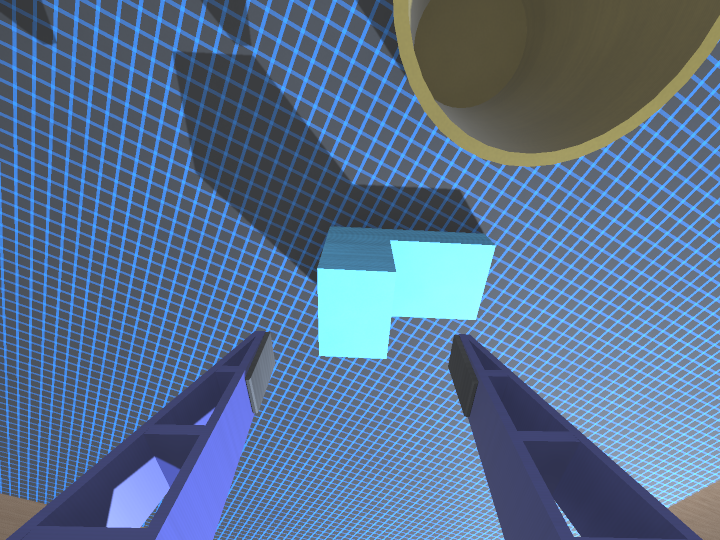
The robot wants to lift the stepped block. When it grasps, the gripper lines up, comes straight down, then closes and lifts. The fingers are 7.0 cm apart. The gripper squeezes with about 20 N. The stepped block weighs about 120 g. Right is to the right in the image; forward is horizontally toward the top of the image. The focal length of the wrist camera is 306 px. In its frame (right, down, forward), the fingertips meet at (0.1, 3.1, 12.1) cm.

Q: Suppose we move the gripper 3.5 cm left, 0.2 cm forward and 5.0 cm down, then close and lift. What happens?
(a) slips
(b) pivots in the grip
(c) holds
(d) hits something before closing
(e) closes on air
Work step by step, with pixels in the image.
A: Open fingertips: (233, 279) and (363, 281)
Their height above the table: 2.6 cm
Way in: a finger hits the stepped block at (364, 296).
Answer: d

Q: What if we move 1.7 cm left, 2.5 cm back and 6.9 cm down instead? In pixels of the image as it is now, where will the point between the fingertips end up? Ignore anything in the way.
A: (335, 304)

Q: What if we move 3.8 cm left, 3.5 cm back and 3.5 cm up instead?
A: (250, 495)

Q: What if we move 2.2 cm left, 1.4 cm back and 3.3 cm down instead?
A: (319, 325)

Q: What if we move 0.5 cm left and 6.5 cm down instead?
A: (353, 272)
